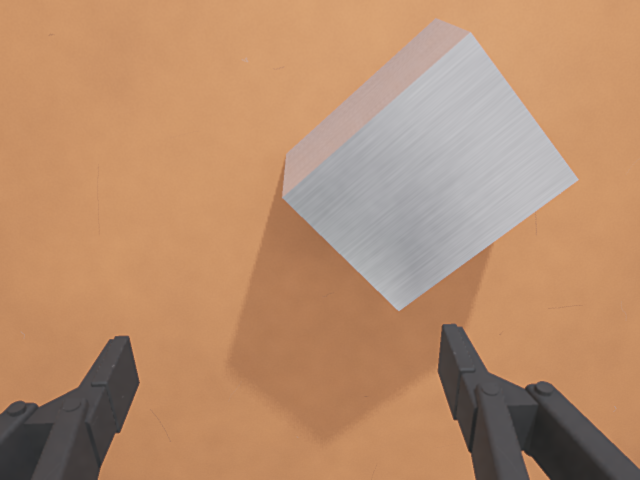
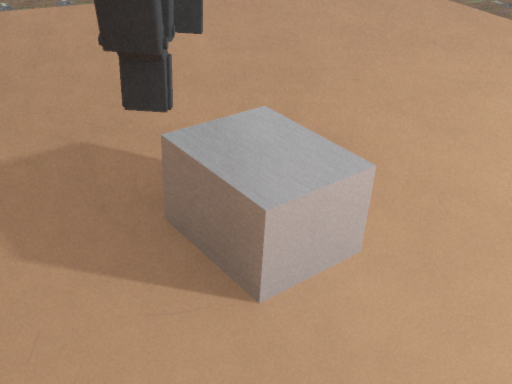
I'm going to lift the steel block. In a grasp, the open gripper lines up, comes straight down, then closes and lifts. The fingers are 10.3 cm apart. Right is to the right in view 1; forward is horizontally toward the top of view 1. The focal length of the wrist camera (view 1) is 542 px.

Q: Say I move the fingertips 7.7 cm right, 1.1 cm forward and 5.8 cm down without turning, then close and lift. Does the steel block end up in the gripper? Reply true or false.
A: false
